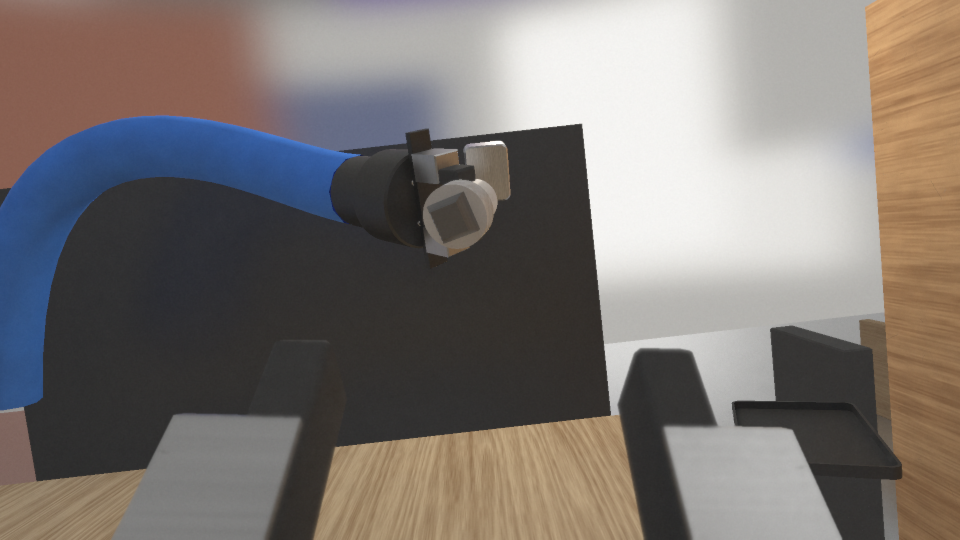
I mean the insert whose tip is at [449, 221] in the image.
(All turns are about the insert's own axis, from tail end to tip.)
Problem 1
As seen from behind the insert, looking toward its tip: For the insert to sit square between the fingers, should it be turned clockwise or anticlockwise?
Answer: anticlockwise
